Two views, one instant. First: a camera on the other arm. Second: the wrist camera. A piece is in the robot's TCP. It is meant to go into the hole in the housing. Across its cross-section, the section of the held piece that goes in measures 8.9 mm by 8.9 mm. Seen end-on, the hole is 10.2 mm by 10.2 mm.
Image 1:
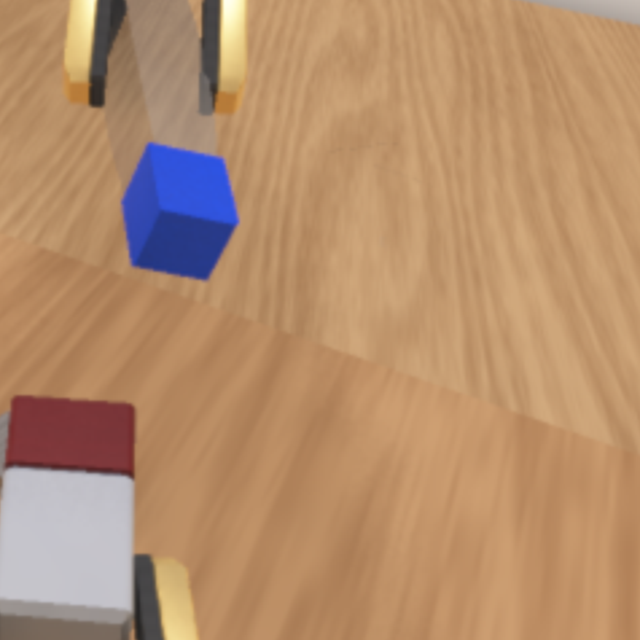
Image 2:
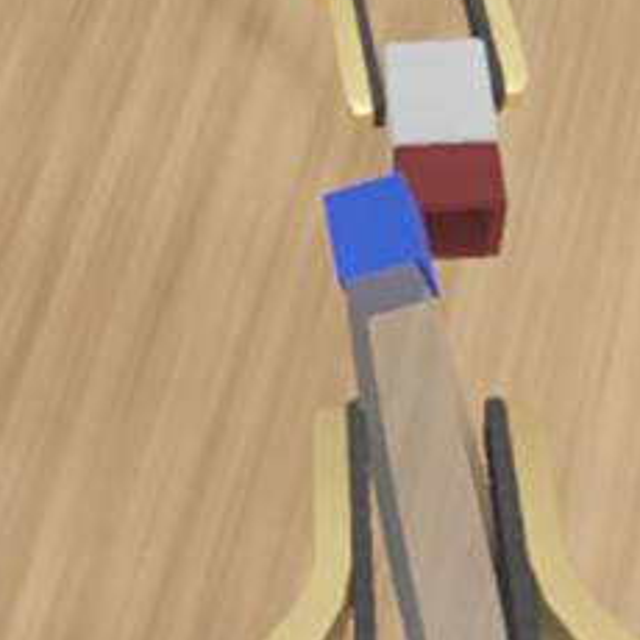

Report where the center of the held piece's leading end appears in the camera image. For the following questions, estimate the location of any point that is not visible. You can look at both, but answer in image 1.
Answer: (184, 246)

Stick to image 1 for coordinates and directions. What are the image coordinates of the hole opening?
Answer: (71, 439)

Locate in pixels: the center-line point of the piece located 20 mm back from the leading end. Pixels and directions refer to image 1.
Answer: (162, 130)

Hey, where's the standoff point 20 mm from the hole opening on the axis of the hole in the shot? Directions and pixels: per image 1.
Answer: (78, 311)

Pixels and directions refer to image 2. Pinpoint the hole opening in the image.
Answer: (450, 231)

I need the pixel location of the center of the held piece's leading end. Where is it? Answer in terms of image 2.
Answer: (371, 201)

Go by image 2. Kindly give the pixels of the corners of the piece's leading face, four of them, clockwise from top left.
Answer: (323, 194), (398, 171), (417, 209), (345, 231)

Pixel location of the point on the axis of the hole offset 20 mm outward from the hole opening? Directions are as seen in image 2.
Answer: (468, 380)

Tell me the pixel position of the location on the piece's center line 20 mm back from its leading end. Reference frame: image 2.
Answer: (407, 368)

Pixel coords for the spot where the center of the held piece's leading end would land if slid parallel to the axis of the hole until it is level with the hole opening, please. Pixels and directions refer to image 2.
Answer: (365, 134)

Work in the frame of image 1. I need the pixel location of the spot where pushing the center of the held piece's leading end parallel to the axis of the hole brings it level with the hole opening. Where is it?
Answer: (186, 307)

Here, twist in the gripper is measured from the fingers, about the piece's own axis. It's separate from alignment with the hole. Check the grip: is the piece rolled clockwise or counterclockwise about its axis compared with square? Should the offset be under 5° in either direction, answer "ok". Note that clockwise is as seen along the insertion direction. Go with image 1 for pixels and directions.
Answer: counterclockwise

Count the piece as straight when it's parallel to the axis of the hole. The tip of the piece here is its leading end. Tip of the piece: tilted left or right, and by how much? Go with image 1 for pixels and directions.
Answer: Right by 7°

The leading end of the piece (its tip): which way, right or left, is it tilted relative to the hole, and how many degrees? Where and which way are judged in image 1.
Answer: Right, 7°

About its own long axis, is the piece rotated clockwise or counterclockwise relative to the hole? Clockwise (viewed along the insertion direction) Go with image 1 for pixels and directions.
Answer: counterclockwise

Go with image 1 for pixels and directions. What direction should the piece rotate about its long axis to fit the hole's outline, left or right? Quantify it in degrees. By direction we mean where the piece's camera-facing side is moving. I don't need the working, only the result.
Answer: 16° left

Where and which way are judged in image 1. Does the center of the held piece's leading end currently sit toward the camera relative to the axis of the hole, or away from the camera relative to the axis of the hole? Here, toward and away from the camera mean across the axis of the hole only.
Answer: toward

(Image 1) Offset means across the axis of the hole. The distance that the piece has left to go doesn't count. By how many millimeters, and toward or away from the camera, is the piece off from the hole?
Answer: 21 mm toward the camera.

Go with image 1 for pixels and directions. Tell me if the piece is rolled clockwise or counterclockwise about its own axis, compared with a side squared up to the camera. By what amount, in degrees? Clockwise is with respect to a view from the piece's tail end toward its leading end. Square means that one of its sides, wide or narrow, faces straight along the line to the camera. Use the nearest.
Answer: 29° counterclockwise
